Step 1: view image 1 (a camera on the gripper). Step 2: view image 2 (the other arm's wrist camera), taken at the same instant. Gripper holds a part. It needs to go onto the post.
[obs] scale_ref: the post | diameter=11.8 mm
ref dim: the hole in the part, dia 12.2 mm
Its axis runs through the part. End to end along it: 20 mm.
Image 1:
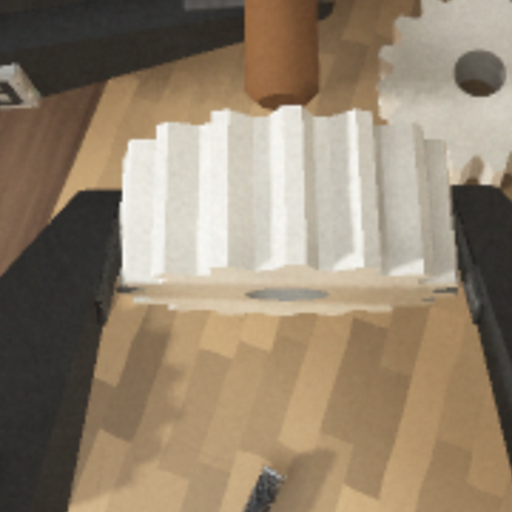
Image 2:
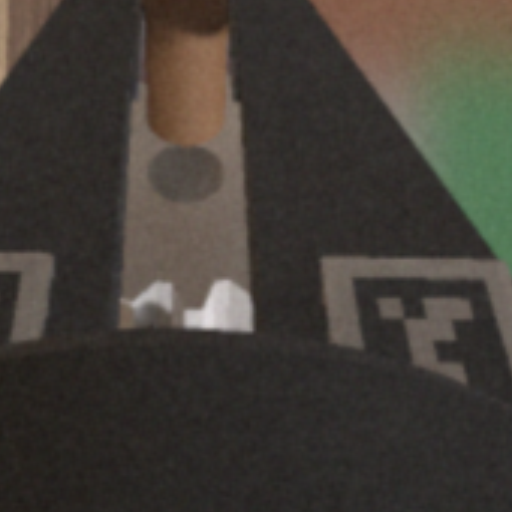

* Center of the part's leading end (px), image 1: (284, 159)
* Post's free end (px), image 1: (282, 102)
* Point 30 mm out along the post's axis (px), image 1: (287, 298)
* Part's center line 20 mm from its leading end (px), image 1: (286, 293)
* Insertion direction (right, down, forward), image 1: [0.00, -0.92, 0.39]
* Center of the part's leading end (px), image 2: (185, 172)
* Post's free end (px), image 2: (185, 127)
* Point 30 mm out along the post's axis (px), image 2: (185, 264)
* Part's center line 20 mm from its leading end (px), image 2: (185, 262)
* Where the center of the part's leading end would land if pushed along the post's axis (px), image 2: (185, 127)
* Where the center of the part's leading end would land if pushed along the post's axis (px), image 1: (282, 102)
